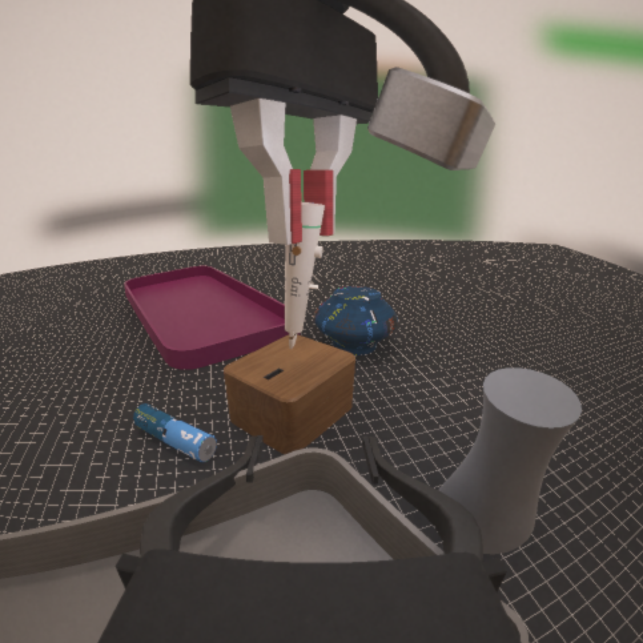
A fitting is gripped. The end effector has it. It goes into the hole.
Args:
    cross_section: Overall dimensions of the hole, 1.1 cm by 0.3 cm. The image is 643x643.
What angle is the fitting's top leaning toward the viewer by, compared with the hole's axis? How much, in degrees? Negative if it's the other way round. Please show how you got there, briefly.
If it were straight, the fitting would be seen about 63° from end-on
It's seen about 63° from end-on
Its top leans 63 - 63 = 0°
Answer: 0

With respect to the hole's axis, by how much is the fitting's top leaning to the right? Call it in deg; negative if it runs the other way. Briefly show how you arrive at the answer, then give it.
Leading end at [292, 346]
50 mm back along its center line: [300, 250]
If it were straight, that would be at [290, 249]
The difference has a component of 9.9 px to the right
At about 2.15 px/mm, that's 9.9 / 2.15 = 4.6 mm
Its top leans asin(4.6 / 50) = 5° that way, so its leading end points to the left
Answer: 5

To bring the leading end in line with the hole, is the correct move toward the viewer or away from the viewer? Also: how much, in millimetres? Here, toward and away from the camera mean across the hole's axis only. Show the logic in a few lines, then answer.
Leading end at [292, 346], hole at [273, 373]
Gap along the axis ≈ 9.7 mm
Pushed straight in, it lands at [292, 363]
Its miss has a component of 10.2 px away from the viewer
Scale that way ≈ 0.98 px/mm
Offset = 10.2 / 0.98 = 10.4 mm
Answer: 10.4 mm toward
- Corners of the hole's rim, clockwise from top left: [263, 377], [279, 368], [283, 370], [268, 379]
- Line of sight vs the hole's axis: 59°
